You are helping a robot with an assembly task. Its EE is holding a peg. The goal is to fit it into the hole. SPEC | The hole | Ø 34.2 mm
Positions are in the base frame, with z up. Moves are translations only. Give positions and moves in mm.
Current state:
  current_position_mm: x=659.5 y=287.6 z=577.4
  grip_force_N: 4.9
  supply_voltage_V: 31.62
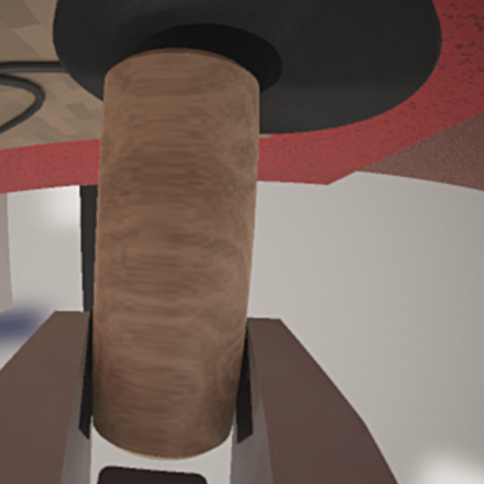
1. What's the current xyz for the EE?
x=659.5 y=287.6 z=577.4

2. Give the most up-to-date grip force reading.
4.9 N
